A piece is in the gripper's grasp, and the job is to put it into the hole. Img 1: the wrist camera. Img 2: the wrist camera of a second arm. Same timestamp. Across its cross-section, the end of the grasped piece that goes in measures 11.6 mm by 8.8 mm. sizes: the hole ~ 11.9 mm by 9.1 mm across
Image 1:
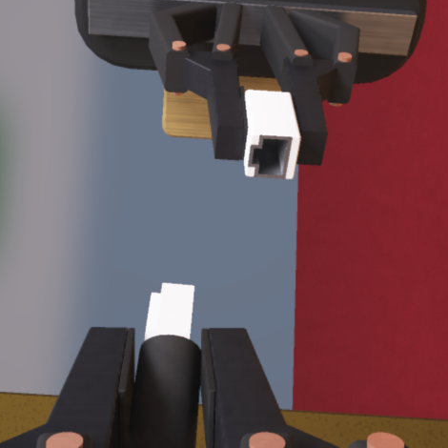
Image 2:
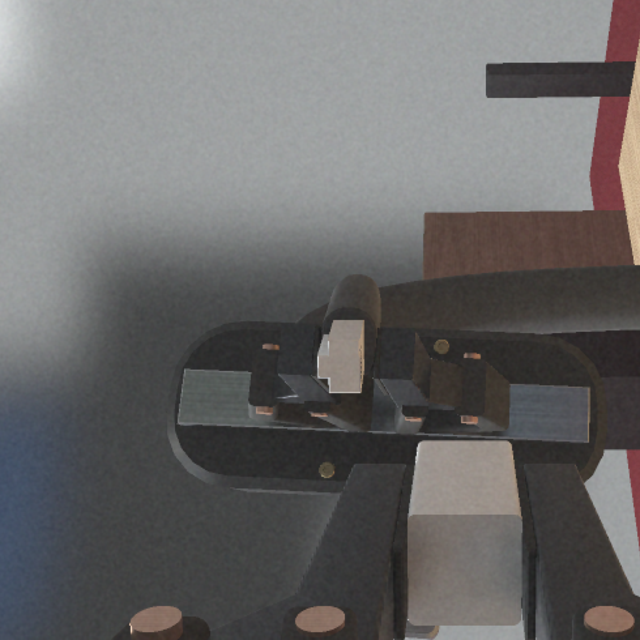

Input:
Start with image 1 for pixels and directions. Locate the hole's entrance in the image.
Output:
[272, 157]

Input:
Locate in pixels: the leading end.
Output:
[177, 302]

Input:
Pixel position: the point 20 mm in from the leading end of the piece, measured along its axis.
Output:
[168, 382]

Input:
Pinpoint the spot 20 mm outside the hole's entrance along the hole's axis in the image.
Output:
[279, 199]

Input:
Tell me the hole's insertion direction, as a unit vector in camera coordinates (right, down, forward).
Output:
[0.01, -0.56, 0.83]

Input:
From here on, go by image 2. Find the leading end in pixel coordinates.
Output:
[344, 367]

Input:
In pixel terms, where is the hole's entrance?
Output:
[464, 486]

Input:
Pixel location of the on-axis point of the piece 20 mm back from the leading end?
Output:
[350, 337]

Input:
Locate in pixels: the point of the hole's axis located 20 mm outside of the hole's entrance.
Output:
[464, 439]

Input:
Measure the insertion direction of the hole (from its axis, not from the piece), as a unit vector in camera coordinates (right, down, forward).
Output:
[0.00, 0.16, -0.99]

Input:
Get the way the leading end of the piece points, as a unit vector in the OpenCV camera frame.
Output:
[0.05, 0.22, -0.97]

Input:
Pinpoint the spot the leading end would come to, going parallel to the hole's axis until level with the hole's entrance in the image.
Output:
[296, 469]

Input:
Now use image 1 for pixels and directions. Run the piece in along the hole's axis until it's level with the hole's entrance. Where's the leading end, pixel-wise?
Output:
[183, 159]

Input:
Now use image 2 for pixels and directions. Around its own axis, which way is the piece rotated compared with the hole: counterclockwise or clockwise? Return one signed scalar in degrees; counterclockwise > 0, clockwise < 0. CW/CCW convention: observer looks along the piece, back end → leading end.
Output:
0

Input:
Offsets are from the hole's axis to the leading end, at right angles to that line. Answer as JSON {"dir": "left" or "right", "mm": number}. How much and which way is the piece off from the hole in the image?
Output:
{"dir": "left", "mm": 25}

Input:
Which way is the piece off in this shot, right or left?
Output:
It's off to the left.

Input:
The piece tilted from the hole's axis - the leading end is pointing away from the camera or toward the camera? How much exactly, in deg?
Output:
Away, 3 deg

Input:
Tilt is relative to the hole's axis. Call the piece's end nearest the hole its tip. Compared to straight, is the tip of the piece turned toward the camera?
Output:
No

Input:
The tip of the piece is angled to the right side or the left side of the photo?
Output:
It is angled to the right side.

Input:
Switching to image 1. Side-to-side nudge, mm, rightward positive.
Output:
25 mm

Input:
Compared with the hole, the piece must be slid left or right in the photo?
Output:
Right
